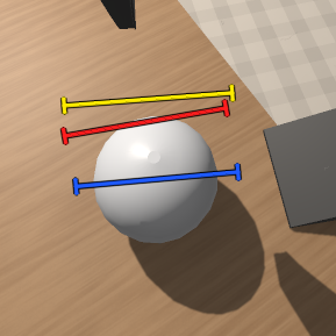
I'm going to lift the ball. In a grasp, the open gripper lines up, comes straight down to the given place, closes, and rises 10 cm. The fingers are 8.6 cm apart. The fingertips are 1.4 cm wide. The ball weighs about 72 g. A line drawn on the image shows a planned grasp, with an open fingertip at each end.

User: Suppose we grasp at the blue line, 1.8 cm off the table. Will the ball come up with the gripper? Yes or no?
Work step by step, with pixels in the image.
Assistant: Open fingertips: [75, 186] and [238, 171]
Way in: clear.
The fingers overlap it by 4.3 cm from their tips.
Width at the pads: 6.0 cm
Once gripped, the pads press on it head-on.
Weight: about 72 g
Center of mass: [156, 177], 0.3 cm horizontally from the middle of where it's gripped
The pads can hold that.
Answer: Yes
